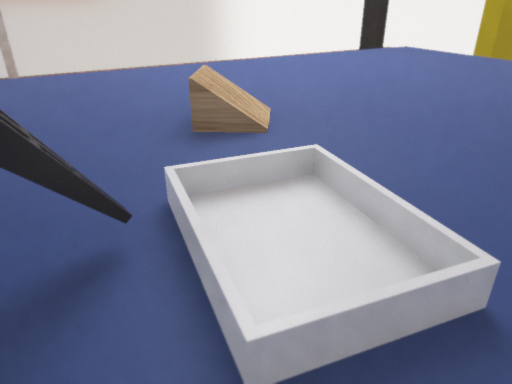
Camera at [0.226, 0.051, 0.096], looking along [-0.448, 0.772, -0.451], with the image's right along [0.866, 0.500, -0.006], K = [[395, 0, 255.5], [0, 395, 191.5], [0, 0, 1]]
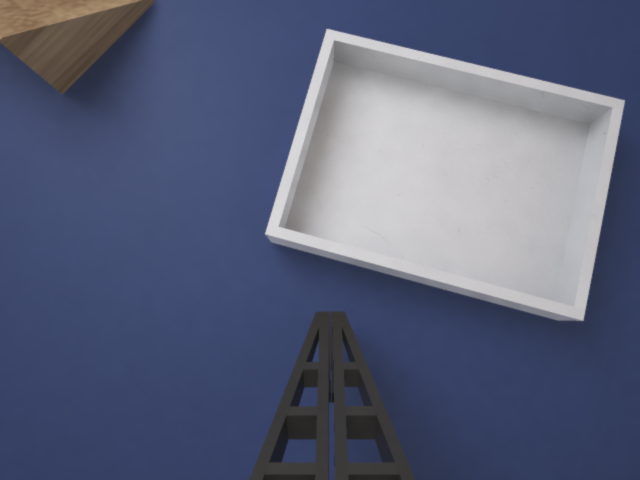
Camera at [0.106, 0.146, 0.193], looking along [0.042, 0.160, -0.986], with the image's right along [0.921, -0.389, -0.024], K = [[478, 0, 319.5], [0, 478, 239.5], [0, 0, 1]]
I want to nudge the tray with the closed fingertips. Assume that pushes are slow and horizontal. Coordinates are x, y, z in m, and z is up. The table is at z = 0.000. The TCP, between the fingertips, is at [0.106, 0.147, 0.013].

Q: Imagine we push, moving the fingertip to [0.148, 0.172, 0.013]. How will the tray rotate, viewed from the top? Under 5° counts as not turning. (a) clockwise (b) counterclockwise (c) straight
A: c

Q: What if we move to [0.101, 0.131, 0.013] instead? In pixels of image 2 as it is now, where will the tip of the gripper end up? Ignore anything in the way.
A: [334, 364]

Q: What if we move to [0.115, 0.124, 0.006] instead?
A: [375, 363]
